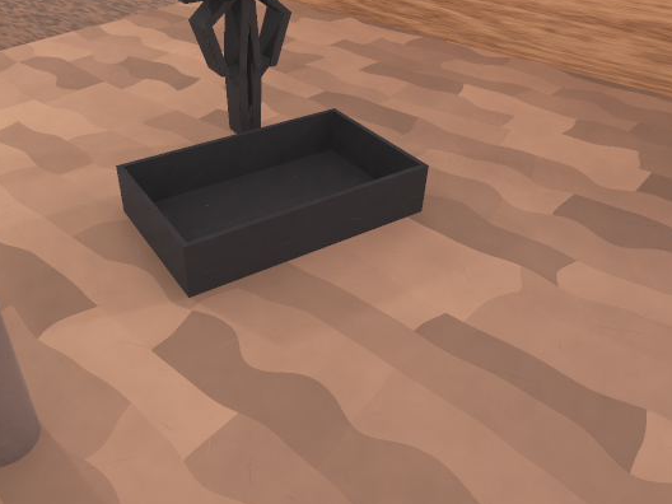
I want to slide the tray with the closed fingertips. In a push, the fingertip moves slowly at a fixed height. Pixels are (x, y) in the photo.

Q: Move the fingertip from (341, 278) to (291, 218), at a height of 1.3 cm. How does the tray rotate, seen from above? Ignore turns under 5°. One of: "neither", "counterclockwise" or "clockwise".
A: neither
